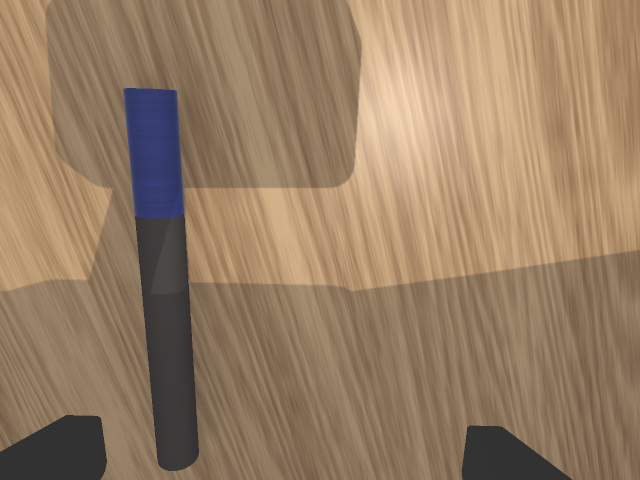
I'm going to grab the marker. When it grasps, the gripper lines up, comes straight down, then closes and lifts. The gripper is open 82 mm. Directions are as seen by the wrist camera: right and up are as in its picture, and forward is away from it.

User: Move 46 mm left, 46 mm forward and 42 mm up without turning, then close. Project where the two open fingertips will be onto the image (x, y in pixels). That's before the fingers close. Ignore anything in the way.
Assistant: (33, 250) and (279, 255)

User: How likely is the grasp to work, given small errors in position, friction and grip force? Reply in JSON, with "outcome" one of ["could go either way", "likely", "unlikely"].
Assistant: {"outcome": "unlikely"}

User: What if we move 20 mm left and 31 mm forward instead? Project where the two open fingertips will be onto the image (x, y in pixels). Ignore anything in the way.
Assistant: (87, 393) and (361, 399)

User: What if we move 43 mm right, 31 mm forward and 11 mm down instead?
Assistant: (299, 429) and (575, 436)

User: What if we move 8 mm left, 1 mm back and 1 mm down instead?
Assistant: (67, 445) and (431, 455)

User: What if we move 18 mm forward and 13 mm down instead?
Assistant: (136, 460) and (442, 468)

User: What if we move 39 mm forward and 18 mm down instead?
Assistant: (163, 440) and (424, 447)

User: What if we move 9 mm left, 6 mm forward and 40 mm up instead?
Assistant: (79, 265) and (418, 272)
